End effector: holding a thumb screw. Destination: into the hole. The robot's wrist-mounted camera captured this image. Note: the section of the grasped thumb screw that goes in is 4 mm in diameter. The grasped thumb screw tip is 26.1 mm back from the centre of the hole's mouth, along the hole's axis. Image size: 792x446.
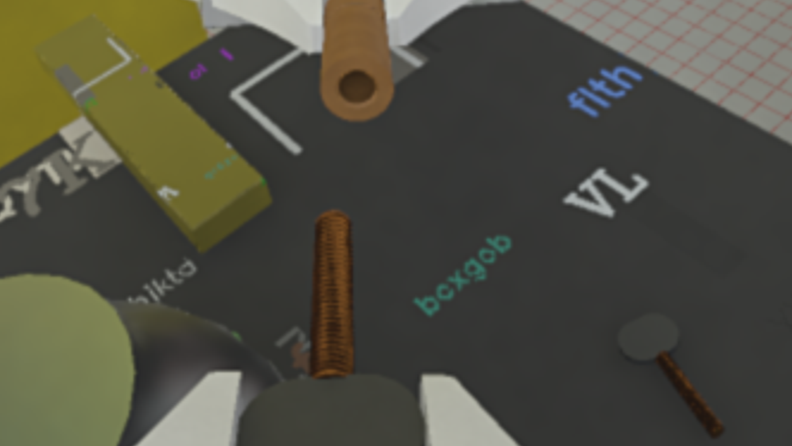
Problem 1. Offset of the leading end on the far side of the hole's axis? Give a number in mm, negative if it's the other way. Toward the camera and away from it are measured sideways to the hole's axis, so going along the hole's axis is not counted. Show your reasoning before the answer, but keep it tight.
Leading end at [333, 225], hole at [357, 88]
Gap along the axis ≈ 26.1 mm
Pushed straight in, it lands at [335, 100]
Its miss has a component of 11.6 px away from the camera
Scale that way ≈ 6.88 px/mm
Offset = 11.6 / 6.88 = 1.7 mm
=> 1.7
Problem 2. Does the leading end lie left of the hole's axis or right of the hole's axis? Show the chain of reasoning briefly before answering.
Leading end at [333, 225], hole at [357, 88]
Gap along the axis ≈ 26.1 mm
Pushed straight in, it lands at [335, 100]
Its miss has a component of 21.8 px left
Scale that way ≈ 7.73 px/mm
Offset = 21.8 / 7.73 = 2.8 mm
=> left
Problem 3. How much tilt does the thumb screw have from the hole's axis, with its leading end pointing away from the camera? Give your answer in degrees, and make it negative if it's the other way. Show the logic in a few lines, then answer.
If it were straight, the thumb screw would be seen about 36° from end-on
It's seen about 38° from end-on
Its back end leans 38 - 36 = 2° away from the camera, so its leading end points toward the camera
=> -2
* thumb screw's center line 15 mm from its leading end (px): [332, 332]
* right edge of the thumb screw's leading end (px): [352, 225]
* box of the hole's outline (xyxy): [338, 72, 375, 105]
